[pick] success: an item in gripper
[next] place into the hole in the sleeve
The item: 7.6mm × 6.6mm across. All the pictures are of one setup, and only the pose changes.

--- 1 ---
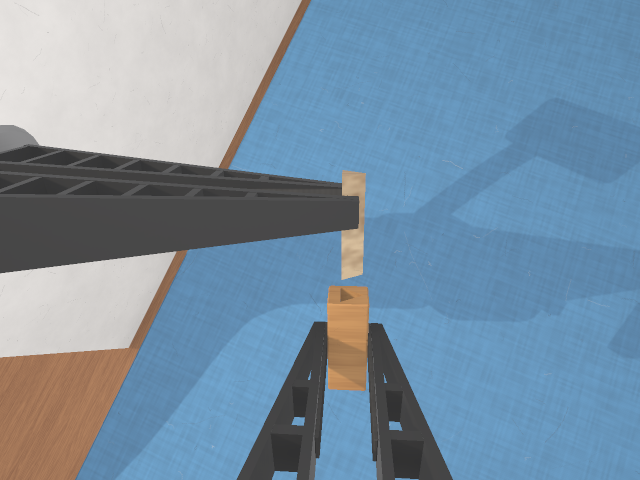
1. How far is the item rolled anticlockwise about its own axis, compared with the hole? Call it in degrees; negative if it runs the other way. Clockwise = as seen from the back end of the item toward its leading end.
0.0
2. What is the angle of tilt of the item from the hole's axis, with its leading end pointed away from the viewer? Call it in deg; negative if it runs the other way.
0.0
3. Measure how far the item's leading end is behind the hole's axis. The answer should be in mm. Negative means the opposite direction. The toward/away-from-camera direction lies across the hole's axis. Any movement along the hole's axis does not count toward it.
0.0
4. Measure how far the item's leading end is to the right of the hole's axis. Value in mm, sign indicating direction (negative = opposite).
0.0
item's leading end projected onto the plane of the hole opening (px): (348, 294)
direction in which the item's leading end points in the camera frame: [0.02, 0.91, 0.41]

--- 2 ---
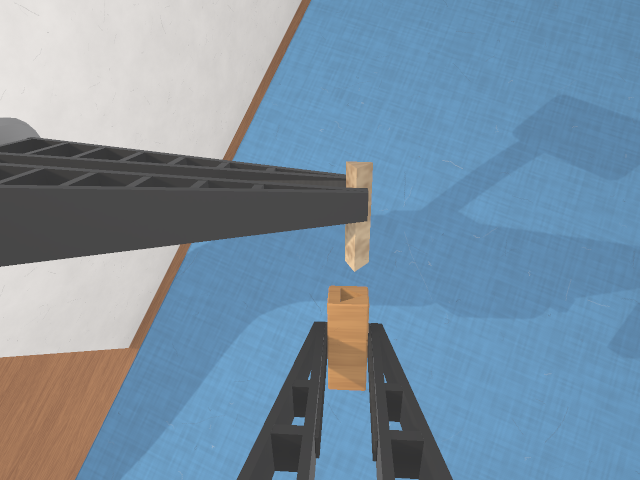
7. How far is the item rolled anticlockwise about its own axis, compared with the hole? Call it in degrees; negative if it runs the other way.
+23.2
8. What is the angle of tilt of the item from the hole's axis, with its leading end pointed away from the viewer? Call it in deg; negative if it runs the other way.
+2.6
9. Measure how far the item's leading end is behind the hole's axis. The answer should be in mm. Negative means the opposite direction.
+1.2
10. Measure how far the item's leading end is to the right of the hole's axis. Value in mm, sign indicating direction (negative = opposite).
+2.2
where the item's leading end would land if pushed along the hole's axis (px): (355, 292)
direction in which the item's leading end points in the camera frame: [0.02, 0.89, 0.45]

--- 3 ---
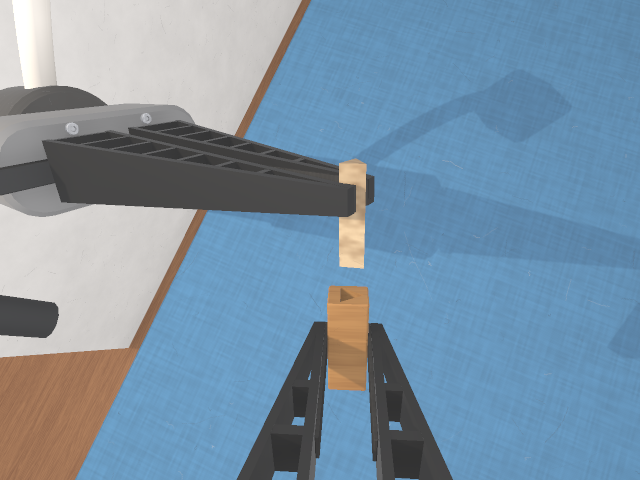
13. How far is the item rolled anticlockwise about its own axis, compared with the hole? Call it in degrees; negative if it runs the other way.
-38.2
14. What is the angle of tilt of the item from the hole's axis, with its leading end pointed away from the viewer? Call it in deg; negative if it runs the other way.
0.0
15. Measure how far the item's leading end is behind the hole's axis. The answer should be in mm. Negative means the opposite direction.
+0.9
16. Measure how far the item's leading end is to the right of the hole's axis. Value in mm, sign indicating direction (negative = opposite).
+1.2
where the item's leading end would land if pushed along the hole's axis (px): (351, 293)
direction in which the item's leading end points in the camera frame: [0.02, 0.91, 0.41]

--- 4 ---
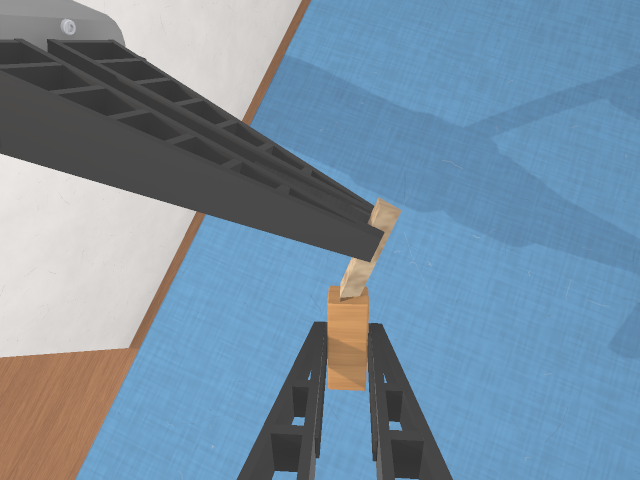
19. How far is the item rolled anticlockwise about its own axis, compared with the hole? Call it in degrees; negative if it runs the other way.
+0.2
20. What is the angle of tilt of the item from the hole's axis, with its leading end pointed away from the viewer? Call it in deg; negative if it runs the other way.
+7.6
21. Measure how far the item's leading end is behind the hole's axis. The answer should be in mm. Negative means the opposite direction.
-1.9
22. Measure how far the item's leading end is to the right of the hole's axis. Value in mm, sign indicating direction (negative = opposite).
-0.5
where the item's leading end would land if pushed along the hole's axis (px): (346, 297)
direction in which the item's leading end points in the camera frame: [-0.30, 0.80, 0.52]

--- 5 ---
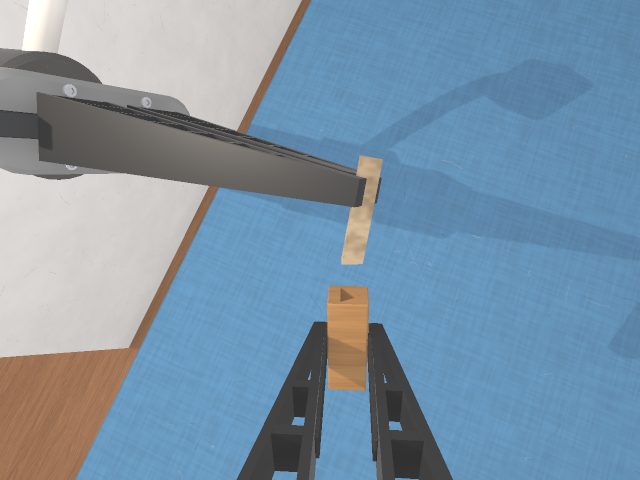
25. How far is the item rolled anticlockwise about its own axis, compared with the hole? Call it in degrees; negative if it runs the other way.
+0.6
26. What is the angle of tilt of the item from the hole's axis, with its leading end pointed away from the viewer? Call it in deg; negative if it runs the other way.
-8.9
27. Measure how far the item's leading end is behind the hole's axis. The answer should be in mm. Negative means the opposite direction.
0.0
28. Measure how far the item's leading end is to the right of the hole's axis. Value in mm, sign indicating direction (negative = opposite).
0.0
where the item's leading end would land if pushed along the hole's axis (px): (348, 294)
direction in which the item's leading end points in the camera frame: [-0.15, 0.95, 0.27]

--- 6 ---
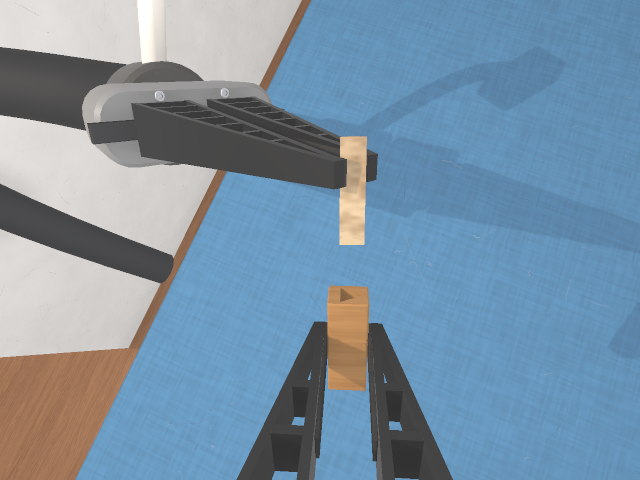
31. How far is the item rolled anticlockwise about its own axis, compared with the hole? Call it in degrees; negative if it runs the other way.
-25.7
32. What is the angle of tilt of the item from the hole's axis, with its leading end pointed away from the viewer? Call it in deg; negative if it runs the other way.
-6.7
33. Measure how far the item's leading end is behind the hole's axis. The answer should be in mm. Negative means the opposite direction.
+3.9
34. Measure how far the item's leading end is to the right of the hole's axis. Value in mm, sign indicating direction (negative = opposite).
+0.7
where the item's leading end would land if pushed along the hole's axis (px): (350, 288)
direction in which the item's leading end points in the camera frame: [0.01, 0.95, 0.30]

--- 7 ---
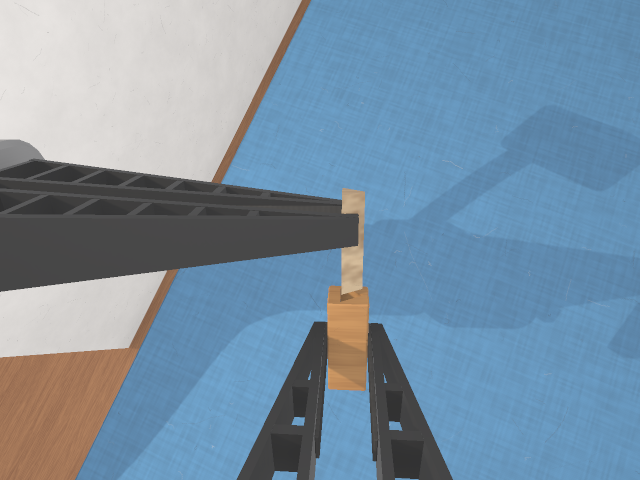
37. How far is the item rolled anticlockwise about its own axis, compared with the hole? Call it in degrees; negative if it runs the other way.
0.0
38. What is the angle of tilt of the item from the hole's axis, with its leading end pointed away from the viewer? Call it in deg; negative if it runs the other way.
0.0
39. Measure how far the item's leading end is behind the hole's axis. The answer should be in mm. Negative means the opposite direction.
+0.3
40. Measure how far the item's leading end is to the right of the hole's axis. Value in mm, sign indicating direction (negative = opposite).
0.0
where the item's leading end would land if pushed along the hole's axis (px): (348, 294)
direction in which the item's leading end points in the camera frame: [0.02, 0.91, 0.41]

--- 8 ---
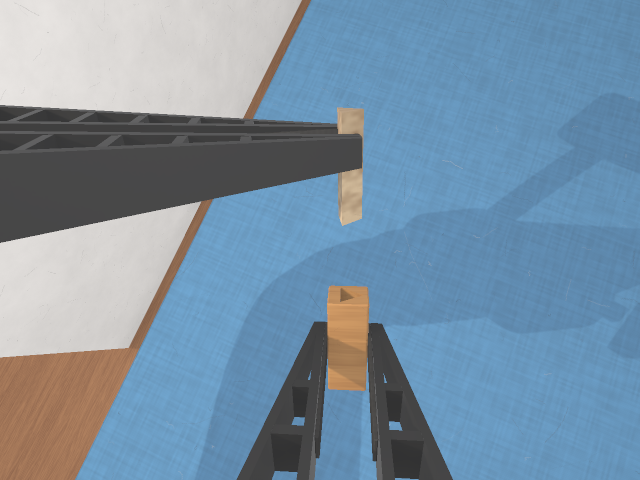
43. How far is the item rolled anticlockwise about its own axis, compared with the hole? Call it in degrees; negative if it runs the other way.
+10.3
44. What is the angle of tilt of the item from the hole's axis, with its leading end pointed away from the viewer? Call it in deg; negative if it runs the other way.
+5.3
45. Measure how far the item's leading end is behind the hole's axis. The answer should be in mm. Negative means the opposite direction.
+2.8
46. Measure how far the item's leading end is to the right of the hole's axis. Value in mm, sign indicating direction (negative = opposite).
-0.6
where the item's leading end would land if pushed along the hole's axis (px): (346, 290)
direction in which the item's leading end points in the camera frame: [0.03, 0.87, 0.49]
